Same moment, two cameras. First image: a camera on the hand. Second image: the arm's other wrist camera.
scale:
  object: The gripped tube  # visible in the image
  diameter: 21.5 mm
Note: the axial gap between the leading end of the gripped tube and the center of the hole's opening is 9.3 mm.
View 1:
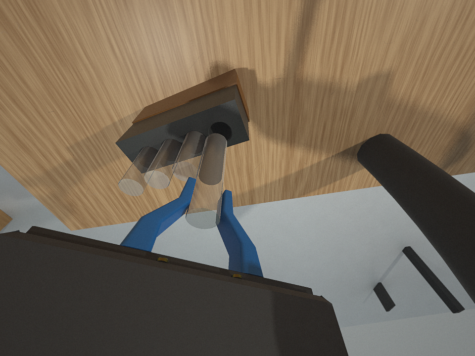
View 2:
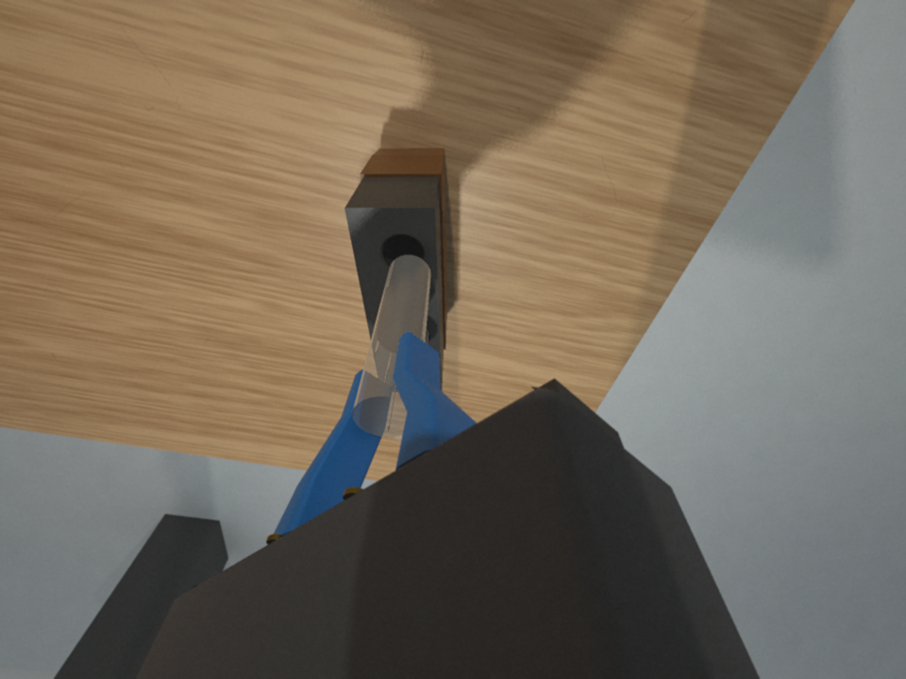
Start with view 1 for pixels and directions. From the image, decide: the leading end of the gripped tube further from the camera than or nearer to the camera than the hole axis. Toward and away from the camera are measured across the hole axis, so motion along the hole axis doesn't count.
Further
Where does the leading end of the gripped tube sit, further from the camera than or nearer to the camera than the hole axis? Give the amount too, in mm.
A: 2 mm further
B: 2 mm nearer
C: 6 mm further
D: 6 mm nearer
C
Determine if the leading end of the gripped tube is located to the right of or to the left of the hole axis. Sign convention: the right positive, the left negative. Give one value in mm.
-2
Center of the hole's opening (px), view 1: [220, 133]
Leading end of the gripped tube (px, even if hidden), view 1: [216, 142]
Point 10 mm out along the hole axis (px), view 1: [219, 137]
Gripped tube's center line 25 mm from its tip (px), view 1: [213, 157]
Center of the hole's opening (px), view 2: [403, 255]
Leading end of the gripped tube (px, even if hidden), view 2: [410, 272]
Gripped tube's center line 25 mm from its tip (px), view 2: [405, 300]
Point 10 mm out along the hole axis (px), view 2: [401, 264]
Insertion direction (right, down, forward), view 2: [0.01, -0.65, 0.76]
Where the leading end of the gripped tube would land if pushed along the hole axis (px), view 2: [411, 264]
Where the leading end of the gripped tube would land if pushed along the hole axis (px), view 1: [217, 138]
